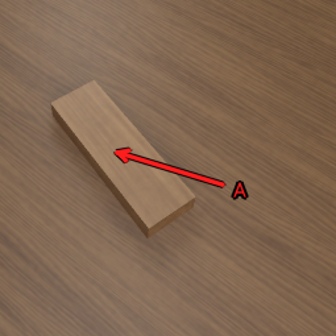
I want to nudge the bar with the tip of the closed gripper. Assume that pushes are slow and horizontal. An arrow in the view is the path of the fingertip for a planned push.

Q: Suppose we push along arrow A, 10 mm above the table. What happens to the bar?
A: It slides, and turns clockwise by about 15° (seen from above).
